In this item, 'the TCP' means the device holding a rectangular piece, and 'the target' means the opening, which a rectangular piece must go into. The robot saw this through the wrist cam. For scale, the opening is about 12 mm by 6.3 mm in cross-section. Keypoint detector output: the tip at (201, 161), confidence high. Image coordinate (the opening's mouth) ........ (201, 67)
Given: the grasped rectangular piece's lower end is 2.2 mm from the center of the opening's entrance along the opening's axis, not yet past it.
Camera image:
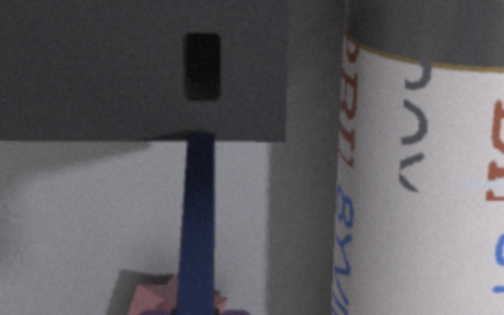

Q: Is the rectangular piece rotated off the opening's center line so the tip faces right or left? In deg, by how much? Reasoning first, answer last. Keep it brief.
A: Tip at (201, 161)
50 mm back along its center line: (197, 283)
If it were straight, that would be at (193, 283)
The difference has a component of 3.5 px right
At about 7.16 px/mm, that's 3.5 / 7.16 = 0.5 mm
Its rear end leans asin(0.5 / 50) = 1° that way, so its tip points left
=> Left, 1°
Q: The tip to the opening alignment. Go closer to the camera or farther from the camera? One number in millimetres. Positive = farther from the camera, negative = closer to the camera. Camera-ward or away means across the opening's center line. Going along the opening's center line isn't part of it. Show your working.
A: Tip at (201, 161), opening at (201, 67)
Gap along the axis ≈ 2.2 mm
Pushed straight in, it lands at (201, 156)
Its miss has a component of 89.3 px farther from the camera
Scale that way ≈ 5.47 px/mm
Offset = 89.3 / 5.47 = 16.3 mm
=> -16.3
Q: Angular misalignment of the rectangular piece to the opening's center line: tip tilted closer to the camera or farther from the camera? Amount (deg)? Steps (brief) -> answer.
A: If it were straight, the rectangular piece would be seen about 20° from end-on
It's seen about 20° from end-on
Its rear end leans 20 - 20 = 0°
=> 0°
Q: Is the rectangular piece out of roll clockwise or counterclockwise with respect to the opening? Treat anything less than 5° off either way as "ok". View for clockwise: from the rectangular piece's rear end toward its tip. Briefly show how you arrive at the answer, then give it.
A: Across its tip, its midline runs from (187, 161) to (215, 161)
Matched to the opening, that would run from (187, 161) to (215, 161)
So it's rolled about 0°
=> ok
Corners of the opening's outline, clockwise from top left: (182, 33), (220, 33), (220, 100), (183, 100)
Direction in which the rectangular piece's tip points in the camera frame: [0.00, -0.39, 0.92]
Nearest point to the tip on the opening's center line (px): (201, 70)
